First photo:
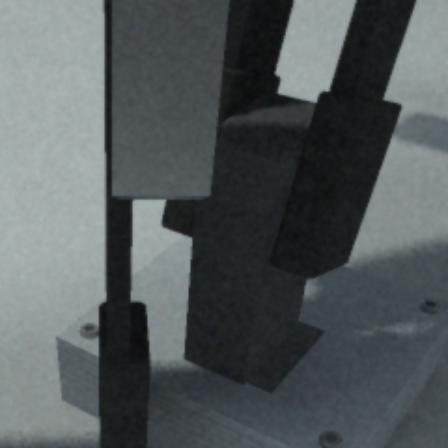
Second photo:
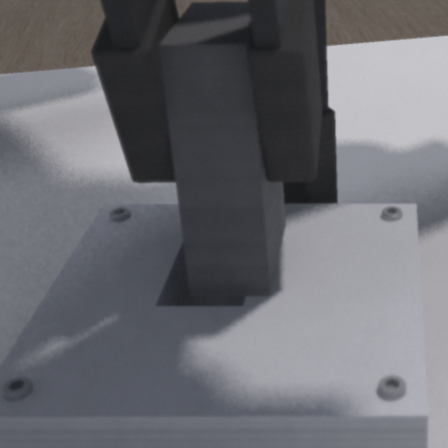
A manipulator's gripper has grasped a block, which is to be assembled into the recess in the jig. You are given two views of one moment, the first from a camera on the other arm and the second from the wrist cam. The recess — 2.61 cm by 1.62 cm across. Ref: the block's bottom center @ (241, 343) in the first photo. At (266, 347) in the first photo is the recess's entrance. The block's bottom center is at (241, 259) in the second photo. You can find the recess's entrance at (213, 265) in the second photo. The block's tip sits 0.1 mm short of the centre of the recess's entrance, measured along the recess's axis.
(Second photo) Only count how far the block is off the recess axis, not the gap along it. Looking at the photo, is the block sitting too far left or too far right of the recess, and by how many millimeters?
Too far right, 5.6 mm
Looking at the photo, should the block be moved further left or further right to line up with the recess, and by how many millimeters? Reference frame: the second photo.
Further left, 5.6 mm
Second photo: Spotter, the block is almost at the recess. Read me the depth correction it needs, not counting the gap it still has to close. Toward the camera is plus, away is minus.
+0.8 mm
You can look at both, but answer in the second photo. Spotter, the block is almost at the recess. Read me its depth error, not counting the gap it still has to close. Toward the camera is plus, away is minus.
-0.8 mm
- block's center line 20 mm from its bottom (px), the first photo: (252, 266)
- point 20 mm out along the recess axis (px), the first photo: (279, 271)
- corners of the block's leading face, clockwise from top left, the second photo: (215, 227), (285, 226), (270, 296), (190, 297)
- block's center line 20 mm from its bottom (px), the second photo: (233, 171)
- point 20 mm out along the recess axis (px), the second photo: (203, 176)
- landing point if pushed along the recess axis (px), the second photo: (241, 260)
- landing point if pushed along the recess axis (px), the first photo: (241, 343)
